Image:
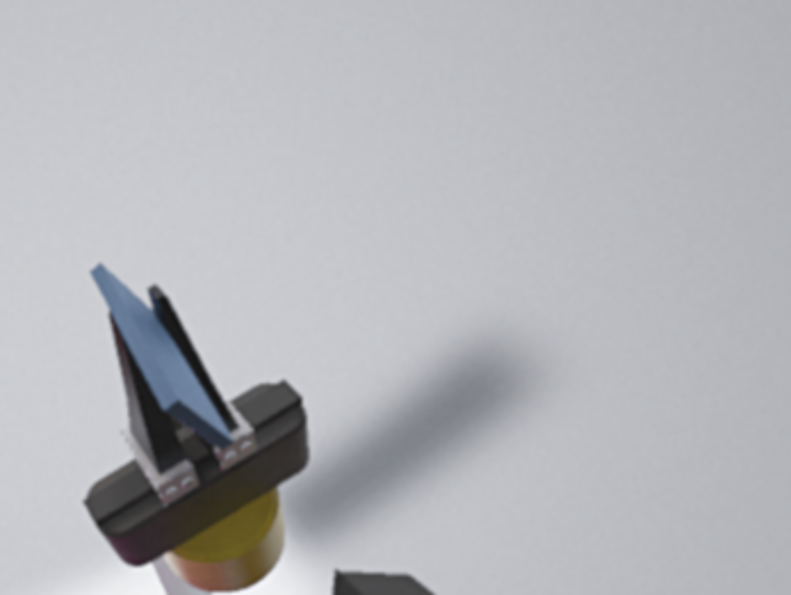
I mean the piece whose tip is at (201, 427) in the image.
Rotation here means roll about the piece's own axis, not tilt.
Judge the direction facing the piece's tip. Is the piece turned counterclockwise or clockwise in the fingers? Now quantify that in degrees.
Counterclockwise, 20°
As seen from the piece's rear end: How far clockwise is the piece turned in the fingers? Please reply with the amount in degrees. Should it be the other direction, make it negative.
20
